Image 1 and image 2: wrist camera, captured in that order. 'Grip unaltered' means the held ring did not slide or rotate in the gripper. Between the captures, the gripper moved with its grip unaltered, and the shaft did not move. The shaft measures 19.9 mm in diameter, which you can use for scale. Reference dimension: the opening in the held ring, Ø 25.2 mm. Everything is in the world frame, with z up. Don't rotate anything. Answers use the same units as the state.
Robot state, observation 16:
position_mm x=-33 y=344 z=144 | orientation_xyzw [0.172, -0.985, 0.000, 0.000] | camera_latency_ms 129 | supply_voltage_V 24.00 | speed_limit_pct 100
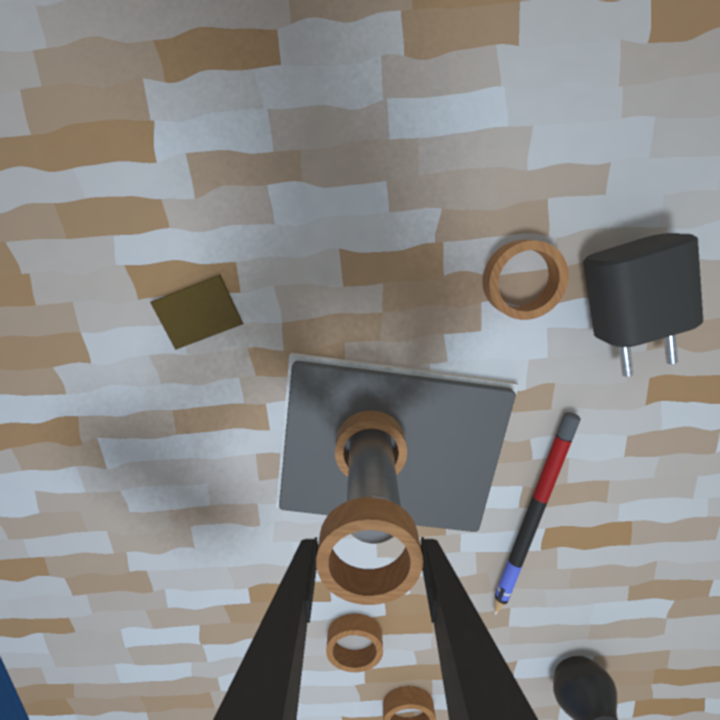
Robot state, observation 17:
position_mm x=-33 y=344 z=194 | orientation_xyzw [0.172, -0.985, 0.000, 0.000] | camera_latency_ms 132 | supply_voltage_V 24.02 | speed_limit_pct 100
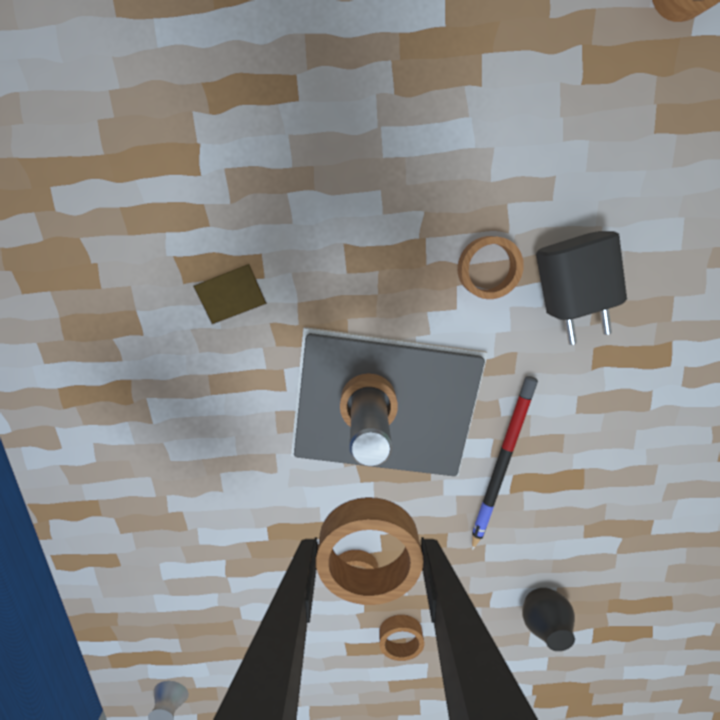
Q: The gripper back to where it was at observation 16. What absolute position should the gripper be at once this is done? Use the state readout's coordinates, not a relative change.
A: x=-33 y=344 z=144
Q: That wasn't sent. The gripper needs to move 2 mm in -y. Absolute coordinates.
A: x=-33 y=342 z=194
